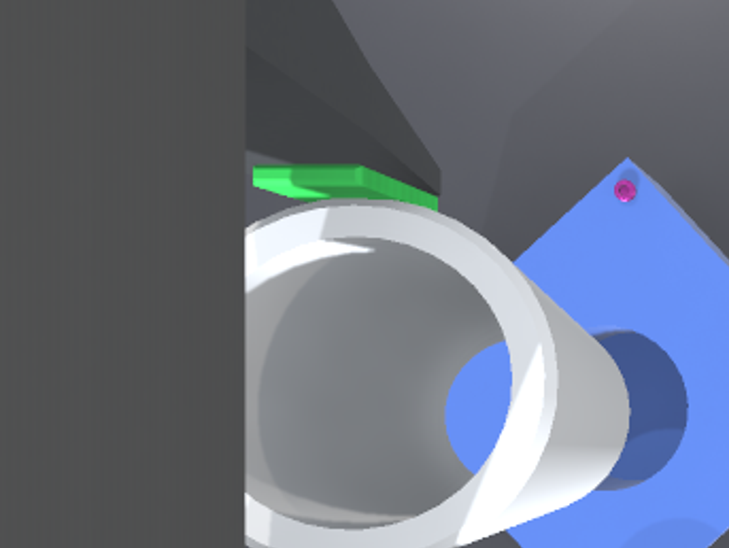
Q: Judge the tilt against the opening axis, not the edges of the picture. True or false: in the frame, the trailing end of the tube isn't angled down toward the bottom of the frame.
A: True
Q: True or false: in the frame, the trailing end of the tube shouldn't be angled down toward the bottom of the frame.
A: False
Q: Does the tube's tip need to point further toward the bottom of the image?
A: No
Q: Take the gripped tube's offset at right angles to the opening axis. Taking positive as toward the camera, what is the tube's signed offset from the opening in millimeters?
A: -1.5 mm
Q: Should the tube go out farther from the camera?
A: No
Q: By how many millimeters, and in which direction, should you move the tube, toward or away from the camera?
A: 1.5 mm toward the camera
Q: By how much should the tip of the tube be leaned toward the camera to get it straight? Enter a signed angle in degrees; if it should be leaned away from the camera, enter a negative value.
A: 11°
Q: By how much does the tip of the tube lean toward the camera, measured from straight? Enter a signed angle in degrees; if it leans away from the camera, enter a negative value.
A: -11°
